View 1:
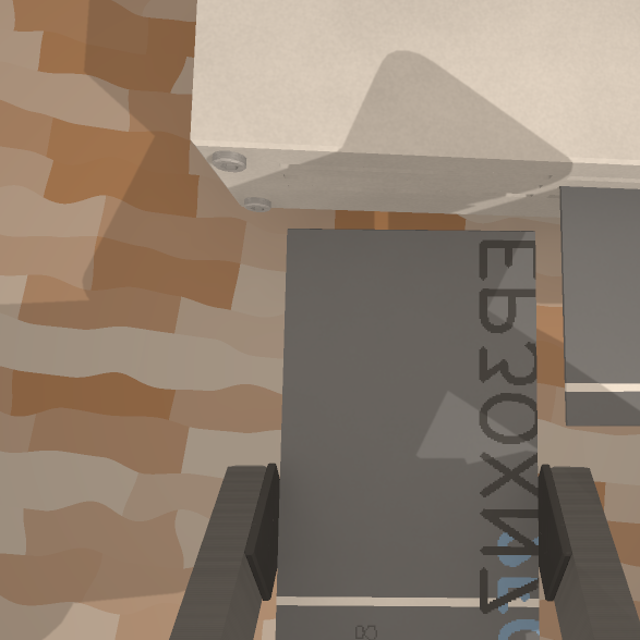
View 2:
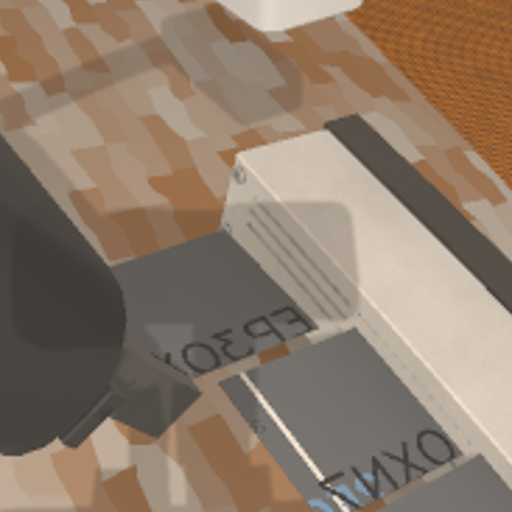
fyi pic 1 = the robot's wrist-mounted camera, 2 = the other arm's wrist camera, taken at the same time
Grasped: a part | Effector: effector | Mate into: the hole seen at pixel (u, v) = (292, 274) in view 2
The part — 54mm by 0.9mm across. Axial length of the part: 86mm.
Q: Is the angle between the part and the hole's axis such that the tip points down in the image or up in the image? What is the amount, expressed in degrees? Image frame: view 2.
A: Up, 1°

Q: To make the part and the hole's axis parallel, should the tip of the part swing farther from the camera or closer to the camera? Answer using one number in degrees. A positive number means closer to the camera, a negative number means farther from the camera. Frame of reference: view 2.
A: -1

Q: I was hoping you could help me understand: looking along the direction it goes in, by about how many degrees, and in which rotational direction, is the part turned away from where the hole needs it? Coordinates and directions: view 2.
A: 5° counterclockwise

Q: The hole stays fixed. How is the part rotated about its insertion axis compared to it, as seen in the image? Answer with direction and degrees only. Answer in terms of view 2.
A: counterclockwise 5 degrees

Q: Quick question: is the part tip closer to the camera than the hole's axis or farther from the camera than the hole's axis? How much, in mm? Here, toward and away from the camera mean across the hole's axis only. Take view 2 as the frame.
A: Closer, 2 mm

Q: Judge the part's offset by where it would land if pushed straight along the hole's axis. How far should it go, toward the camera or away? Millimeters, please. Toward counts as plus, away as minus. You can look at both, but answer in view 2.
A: -2 mm

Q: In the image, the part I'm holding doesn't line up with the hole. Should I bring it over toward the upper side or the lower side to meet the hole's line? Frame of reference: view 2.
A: lower

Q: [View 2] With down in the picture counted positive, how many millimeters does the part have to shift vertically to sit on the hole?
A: 2 mm
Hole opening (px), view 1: (413, 191)
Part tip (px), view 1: (411, 230)
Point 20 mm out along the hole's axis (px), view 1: (412, 278)
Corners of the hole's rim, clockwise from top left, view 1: (288, 184), (532, 194), (529, 197), (290, 188)
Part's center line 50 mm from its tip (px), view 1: (409, 463)
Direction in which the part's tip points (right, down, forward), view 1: [0.01, -1.00, 0.08]
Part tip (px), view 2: (269, 276)
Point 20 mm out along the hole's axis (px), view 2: (243, 292)
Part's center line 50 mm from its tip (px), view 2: (137, 324)
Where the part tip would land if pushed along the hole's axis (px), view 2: (293, 268)
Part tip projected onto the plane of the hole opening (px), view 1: (411, 187)

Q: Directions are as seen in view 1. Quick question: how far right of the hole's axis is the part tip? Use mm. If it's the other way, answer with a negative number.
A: 0

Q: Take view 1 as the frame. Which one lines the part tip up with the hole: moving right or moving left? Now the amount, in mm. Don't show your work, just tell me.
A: 0 mm

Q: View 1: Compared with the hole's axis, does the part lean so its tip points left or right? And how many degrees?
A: 0°
